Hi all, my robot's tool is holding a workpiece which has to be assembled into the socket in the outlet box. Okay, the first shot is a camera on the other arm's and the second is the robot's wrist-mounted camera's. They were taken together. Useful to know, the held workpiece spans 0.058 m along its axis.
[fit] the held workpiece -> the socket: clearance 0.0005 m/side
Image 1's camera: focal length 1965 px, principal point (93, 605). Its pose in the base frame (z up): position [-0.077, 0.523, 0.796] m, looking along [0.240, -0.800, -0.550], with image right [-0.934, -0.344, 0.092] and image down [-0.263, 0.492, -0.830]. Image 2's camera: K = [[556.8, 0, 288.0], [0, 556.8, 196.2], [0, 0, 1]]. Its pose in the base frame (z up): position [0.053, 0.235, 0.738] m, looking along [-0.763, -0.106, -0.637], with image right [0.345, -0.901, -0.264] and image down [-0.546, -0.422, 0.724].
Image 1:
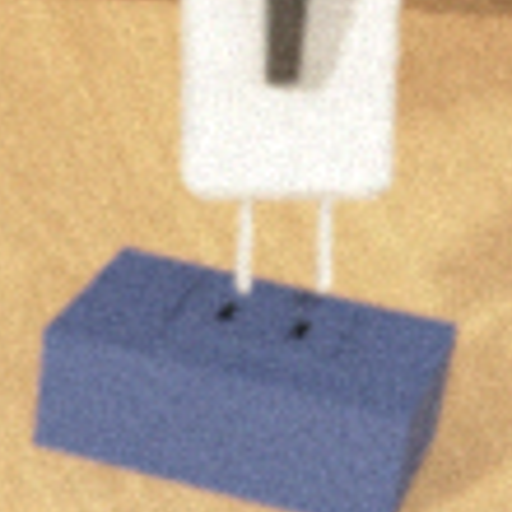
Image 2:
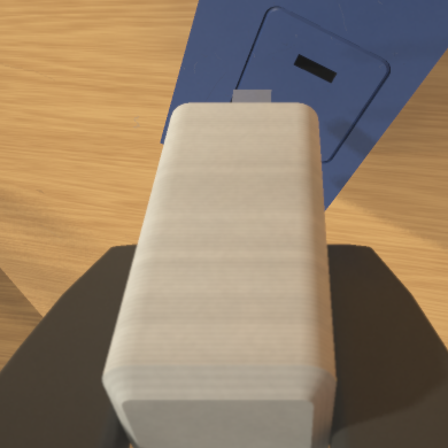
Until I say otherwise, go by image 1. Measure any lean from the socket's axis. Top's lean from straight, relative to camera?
14° away from the camera.

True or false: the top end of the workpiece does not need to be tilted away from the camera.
True

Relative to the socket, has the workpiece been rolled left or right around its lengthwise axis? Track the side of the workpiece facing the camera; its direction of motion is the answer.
right

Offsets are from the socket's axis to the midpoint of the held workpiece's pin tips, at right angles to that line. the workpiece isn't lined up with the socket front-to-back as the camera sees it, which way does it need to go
back, away from the camera

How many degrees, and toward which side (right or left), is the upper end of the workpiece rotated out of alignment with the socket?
8° to the left

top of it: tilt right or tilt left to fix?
right
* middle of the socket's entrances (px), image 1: (263, 320)
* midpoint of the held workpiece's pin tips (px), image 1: (282, 289)
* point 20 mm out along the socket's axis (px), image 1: (281, 206)
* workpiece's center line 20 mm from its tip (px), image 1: (284, 162)
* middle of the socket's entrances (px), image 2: (301, 94)
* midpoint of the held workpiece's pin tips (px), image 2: (254, 123)
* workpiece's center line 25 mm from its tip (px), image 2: (246, 227)
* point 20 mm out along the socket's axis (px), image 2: (270, 170)
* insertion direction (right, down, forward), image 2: [0.26, -0.72, 0.64]
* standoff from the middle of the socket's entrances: 9 mm
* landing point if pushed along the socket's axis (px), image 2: (268, 93)
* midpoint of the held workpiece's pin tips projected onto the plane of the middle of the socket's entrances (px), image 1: (274, 338)
